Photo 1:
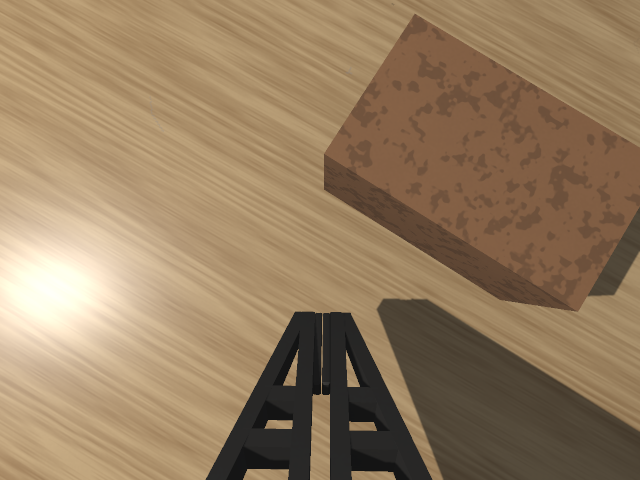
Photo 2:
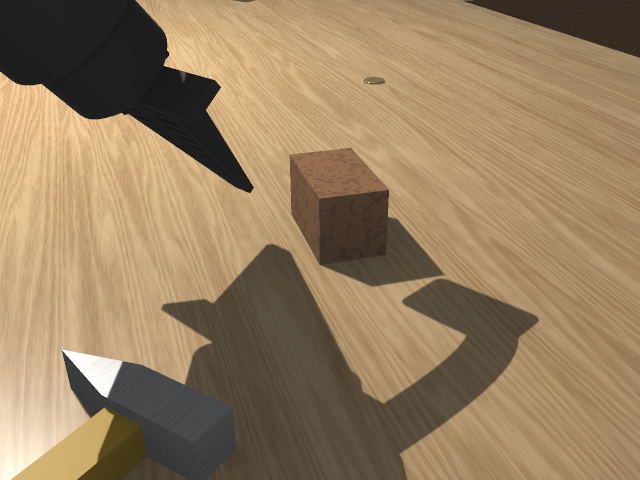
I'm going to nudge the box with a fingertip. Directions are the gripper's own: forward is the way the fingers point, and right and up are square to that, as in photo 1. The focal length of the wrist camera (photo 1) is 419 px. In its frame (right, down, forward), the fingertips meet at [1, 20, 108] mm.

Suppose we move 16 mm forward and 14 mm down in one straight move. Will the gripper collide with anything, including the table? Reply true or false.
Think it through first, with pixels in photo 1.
Path of the gripper's tip: [322, 318] to [322, 310]
Height above the table: 34 mm to 12 mm
Nothing is in the way.
Answer: false

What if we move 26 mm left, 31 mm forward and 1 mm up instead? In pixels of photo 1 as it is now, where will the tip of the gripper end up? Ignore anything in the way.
[243, 242]

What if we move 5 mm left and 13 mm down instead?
[302, 351]

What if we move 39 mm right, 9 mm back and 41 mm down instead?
[452, 438]

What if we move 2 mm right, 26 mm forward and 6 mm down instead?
[329, 271]

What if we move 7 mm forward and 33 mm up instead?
[324, 190]

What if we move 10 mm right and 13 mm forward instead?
[357, 284]
